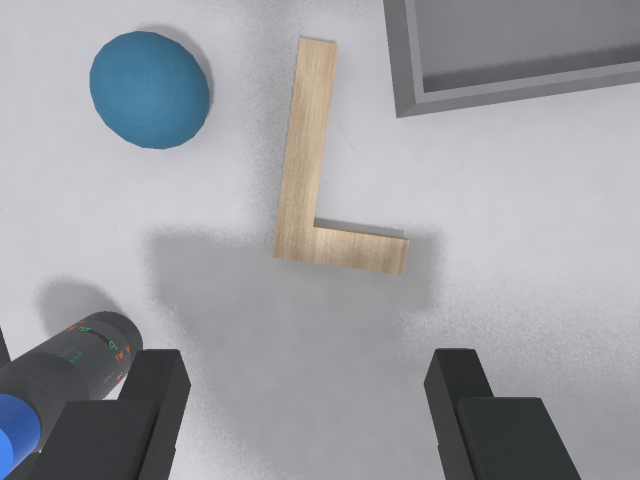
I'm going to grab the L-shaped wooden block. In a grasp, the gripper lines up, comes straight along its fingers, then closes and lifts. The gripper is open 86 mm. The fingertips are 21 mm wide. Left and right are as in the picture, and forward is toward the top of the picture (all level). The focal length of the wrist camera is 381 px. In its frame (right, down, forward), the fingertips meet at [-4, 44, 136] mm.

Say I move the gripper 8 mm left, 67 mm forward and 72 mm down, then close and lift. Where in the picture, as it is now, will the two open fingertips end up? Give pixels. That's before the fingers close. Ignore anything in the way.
[208, 176] and [374, 178]

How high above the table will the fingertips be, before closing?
13 mm

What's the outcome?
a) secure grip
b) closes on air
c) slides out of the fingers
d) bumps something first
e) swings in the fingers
a

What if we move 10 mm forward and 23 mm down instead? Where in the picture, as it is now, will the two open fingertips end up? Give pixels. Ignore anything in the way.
[203, 314] and [411, 314]

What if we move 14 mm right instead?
[227, 363] and [466, 362]

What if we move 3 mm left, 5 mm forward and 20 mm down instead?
[193, 329] and [404, 329]

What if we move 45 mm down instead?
[217, 319] and [398, 319]
